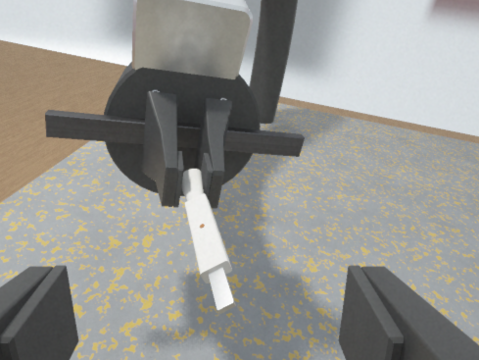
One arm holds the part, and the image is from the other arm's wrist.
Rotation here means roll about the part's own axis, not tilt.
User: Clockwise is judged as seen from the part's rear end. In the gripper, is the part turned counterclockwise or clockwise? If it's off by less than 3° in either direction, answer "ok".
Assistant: clockwise

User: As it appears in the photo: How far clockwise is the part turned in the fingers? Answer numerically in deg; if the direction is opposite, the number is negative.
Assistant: -31.4
